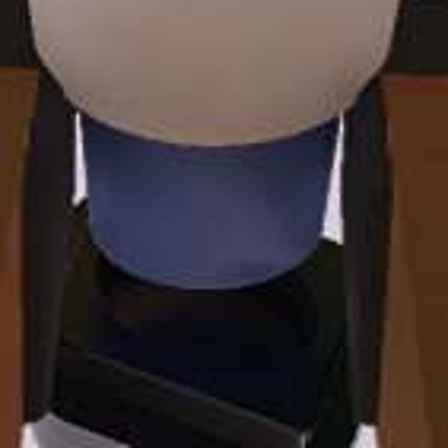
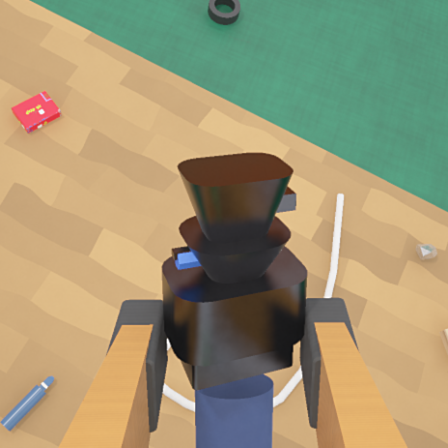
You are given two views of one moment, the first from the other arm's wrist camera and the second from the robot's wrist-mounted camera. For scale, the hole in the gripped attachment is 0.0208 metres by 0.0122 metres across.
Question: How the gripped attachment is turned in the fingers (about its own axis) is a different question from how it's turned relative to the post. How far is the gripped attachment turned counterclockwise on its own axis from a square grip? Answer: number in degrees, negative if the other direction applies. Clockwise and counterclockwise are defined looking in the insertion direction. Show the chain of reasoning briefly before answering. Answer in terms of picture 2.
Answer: Across its leading end, its midline runs from [184, 370] to [280, 347]
Square in the fingers, that would run from [182, 359] to [284, 357]
So it's rolled about 19° counterclockwise
Answer: 19
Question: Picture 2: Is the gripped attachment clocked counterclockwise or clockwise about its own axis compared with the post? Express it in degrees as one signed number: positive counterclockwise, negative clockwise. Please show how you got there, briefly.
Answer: Across its leading end, its midline runs from [184, 370] to [280, 347]
Matched to the post, that would run from [182, 359] to [284, 357]
So it's rolled about 19° counterclockwise
Answer: 19
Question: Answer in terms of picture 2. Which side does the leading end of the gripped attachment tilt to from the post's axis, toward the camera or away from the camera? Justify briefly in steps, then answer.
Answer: If it were straight, the gripped attachment would be seen about 55° from end-on
It's seen about 53° from end-on
Its tail end leans 55 - 53 = 2° toward the camera, so its leading end points away from the camera
Answer: away
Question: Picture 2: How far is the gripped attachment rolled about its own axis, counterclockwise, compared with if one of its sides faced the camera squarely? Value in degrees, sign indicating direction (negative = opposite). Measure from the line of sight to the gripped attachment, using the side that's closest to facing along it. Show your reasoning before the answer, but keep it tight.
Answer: Across its leading end, its midline runs from [184, 370] to [280, 347]
Square to the camera, that would run from [182, 359] to [284, 357]
So it's rolled about 19° counterclockwise
Answer: 19
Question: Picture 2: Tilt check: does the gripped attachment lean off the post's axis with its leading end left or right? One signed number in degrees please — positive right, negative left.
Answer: 0
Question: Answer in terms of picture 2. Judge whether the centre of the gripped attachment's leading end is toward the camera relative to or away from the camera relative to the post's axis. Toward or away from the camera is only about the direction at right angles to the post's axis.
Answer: toward
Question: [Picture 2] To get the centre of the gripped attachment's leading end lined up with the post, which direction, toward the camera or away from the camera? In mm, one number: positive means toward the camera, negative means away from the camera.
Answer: -3.2
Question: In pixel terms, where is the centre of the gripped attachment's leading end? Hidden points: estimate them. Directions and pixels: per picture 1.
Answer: [206, 294]
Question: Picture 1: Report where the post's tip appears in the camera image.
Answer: [207, 220]
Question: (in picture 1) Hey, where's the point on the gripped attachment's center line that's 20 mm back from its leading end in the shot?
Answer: [203, 367]
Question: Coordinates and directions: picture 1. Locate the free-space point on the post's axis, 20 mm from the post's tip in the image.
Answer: [204, 293]
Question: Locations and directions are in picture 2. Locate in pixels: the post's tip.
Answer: [234, 384]
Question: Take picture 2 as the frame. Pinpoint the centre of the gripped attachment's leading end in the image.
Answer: [233, 358]
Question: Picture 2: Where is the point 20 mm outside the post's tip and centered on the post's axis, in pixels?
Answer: [234, 315]
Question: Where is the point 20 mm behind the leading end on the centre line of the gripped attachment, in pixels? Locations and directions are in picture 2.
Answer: [234, 287]
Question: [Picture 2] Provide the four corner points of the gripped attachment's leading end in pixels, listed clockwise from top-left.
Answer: [175, 349], [268, 329], [294, 367], [193, 392]
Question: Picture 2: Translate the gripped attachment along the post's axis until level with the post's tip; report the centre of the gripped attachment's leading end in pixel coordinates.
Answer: [233, 392]
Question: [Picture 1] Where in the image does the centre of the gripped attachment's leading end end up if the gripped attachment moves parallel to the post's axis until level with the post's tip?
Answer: [207, 257]
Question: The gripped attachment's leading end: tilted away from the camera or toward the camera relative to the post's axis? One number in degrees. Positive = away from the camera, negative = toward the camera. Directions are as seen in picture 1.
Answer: 2
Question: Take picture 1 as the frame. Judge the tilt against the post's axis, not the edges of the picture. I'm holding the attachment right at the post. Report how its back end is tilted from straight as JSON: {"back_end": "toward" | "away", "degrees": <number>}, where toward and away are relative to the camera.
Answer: {"back_end": "toward", "degrees": 2}
